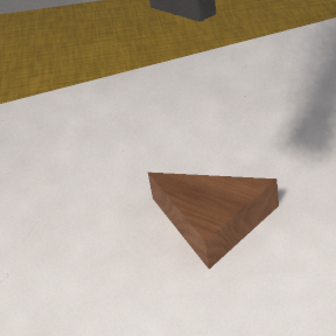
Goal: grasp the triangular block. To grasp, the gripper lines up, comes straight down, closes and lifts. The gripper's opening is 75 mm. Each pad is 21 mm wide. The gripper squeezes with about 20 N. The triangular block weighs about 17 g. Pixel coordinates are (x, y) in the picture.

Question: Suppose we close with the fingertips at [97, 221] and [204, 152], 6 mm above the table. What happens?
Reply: It's held firmly, and lifts cleanly.
